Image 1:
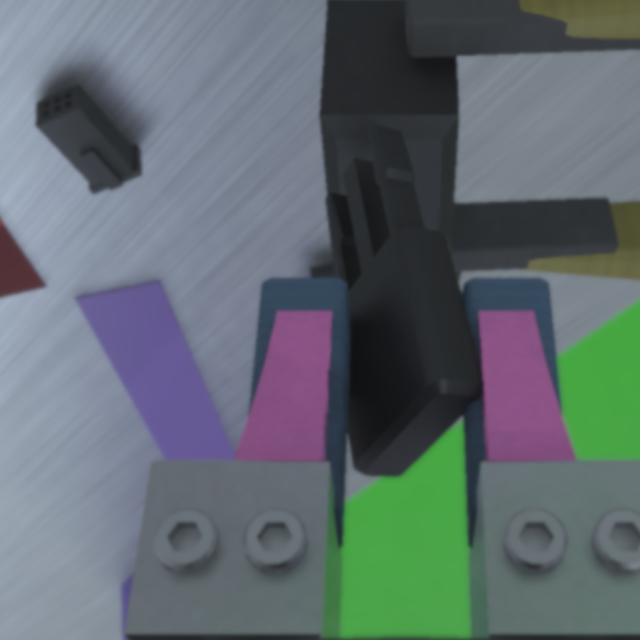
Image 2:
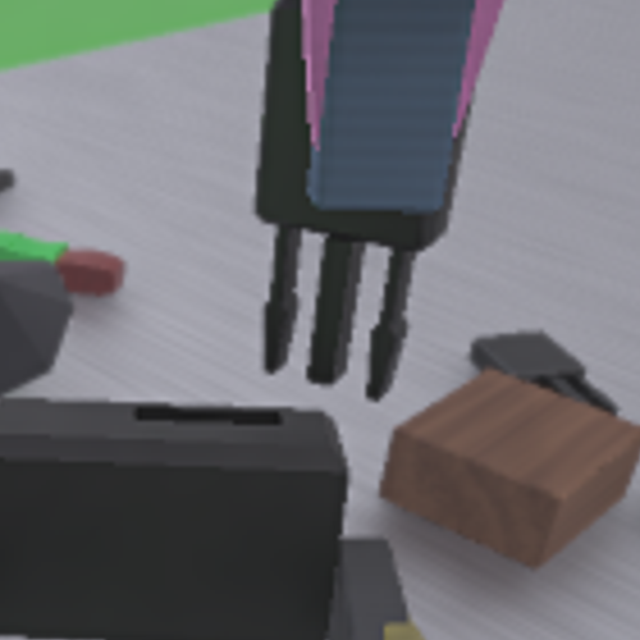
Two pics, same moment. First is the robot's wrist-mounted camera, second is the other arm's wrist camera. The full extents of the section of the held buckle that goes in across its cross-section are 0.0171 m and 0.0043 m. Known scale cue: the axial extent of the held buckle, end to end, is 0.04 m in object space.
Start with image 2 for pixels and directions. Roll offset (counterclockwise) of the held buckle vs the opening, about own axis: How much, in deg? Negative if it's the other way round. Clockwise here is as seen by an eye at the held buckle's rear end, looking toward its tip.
-28

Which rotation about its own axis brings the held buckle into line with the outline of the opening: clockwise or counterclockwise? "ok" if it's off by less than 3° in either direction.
Counterclockwise

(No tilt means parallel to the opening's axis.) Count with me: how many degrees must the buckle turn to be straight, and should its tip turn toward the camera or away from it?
10 degrees, toward the camera.

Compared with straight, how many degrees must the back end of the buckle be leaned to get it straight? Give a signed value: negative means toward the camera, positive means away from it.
+10°

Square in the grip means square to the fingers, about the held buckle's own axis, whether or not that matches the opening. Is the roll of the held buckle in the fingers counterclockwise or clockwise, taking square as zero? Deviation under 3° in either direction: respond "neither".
Clockwise

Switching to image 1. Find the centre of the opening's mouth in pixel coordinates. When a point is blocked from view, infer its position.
[372, 206]

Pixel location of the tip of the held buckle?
[362, 166]

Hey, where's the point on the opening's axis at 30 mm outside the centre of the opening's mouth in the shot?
[368, 385]

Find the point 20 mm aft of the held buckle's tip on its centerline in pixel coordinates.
[387, 288]

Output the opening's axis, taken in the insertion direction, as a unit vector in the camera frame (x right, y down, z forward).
[0.00, -0.80, 0.60]

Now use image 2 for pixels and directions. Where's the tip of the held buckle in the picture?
[325, 380]

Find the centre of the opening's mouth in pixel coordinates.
[207, 415]

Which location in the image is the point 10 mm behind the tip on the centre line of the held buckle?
[336, 299]

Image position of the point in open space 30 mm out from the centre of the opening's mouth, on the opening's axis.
[226, 150]

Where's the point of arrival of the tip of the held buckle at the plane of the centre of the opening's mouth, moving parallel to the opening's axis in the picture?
[320, 417]

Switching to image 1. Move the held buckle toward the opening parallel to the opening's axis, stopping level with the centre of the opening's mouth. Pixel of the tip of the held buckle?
[362, 140]
